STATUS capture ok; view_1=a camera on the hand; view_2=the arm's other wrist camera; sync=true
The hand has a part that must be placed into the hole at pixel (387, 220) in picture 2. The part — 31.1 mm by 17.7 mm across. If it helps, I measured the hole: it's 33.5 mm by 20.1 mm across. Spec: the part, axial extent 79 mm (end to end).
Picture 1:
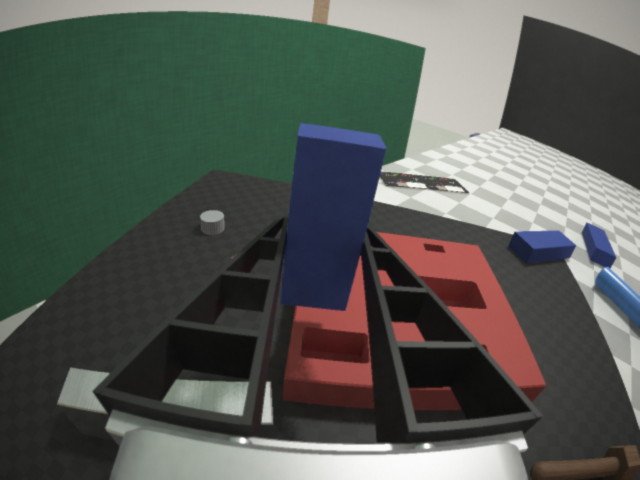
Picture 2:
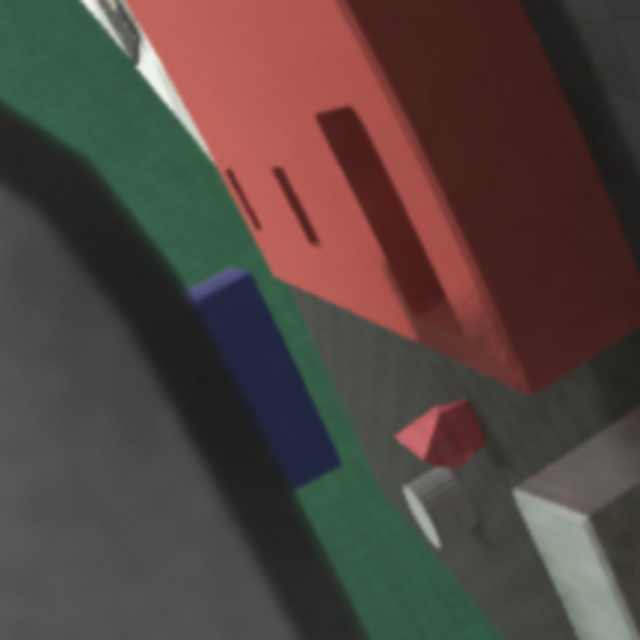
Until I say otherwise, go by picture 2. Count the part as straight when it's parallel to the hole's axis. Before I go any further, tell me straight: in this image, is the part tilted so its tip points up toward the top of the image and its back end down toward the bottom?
No
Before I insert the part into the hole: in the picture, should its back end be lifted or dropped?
Dropped
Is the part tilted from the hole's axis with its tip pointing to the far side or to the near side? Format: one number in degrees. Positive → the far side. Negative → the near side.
1
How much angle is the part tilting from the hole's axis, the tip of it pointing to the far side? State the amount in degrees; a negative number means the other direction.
1
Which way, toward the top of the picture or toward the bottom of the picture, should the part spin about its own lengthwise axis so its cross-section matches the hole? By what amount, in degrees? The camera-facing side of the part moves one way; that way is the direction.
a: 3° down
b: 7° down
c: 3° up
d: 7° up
a
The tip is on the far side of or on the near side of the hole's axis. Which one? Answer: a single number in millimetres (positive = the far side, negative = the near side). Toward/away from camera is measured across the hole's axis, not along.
16.1
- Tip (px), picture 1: (313, 294)
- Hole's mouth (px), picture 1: (335, 345)
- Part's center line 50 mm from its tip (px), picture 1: (329, 203)
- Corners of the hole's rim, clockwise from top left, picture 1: (303, 326), (367, 333), (369, 364), (299, 356)
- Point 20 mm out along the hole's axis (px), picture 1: (341, 317)
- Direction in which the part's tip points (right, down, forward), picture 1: [-0.14, 0.82, 0.55]
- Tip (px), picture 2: (285, 363)
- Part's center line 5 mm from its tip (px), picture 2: (256, 378)
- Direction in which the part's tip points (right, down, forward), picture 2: [0.89, -0.46, -0.03]
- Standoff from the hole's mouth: 20.0 mm
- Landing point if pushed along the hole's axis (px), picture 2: (398, 298)
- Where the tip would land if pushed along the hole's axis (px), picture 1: (309, 322)
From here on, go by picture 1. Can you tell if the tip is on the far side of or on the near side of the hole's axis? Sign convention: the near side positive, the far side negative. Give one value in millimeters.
-12.1
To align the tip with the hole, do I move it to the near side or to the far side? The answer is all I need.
Near side
